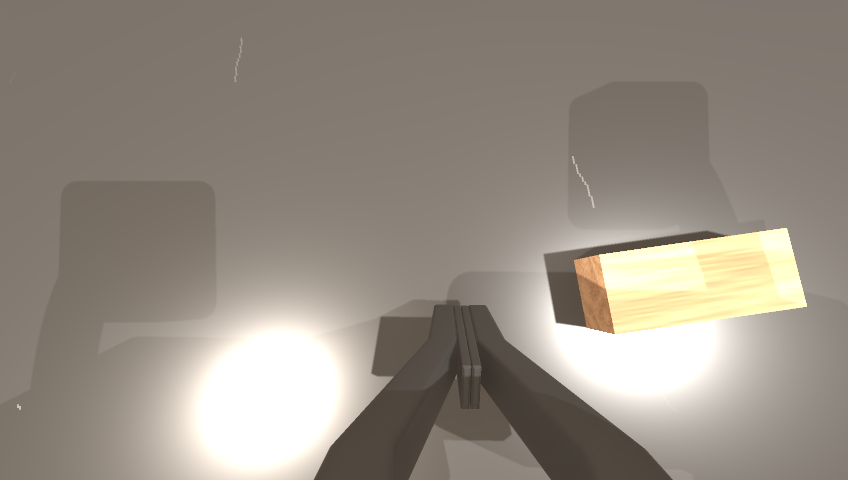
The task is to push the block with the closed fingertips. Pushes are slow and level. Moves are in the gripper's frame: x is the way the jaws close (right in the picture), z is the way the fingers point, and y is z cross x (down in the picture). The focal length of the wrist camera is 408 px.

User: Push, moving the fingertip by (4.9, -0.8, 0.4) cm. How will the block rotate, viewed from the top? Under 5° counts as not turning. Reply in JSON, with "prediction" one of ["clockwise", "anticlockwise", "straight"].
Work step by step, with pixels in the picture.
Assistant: The push goes from (460, 321) to (622, 292).
In the picture, it goes mostly right.
The center of mass is at (680, 281).
The push's line passes through the center of mass.
Pushing right, through the center of mass, slides it with almost no turn.
Answer: {"prediction": "straight"}
